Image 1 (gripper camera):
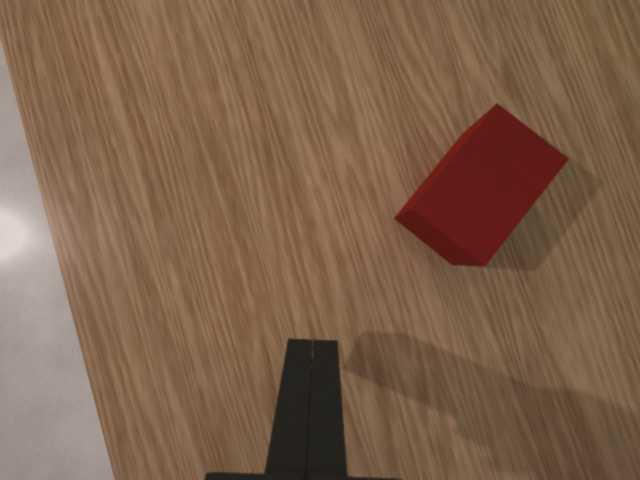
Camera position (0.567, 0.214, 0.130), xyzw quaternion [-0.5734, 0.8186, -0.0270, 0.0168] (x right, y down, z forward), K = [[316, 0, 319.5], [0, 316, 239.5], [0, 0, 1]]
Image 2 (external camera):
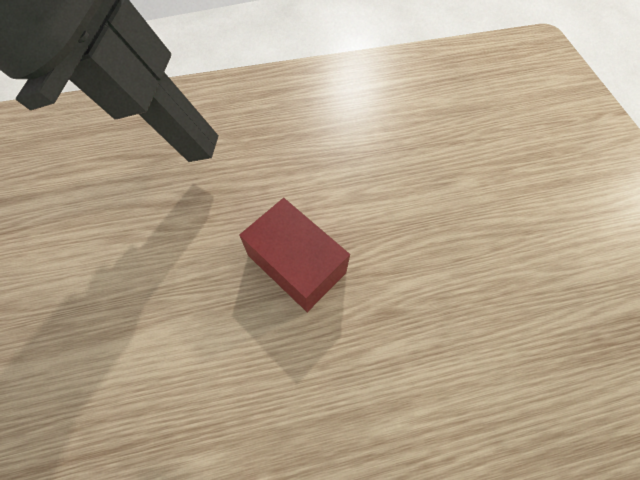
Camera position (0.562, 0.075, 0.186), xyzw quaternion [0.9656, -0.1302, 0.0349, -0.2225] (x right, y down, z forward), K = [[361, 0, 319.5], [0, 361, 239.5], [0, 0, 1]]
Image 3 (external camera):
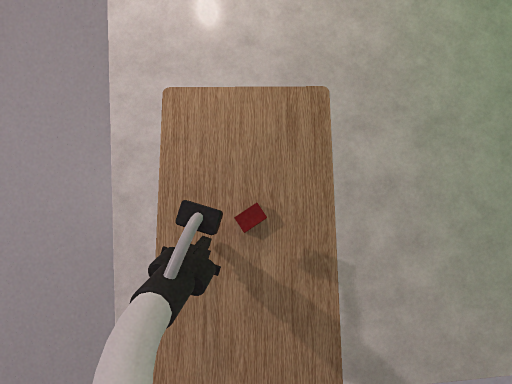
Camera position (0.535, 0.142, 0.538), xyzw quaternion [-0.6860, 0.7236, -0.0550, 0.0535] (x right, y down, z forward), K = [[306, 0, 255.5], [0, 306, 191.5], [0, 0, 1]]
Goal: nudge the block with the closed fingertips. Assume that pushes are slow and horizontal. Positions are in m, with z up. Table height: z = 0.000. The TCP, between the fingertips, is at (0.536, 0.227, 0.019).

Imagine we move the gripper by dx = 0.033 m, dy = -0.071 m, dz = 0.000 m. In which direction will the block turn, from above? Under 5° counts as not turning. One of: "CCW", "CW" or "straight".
straight

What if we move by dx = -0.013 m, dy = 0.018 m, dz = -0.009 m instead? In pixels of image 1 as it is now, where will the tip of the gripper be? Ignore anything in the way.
(278, 401)

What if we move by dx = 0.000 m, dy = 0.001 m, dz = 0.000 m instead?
(308, 362)

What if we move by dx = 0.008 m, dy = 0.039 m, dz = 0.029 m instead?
(153, 419)
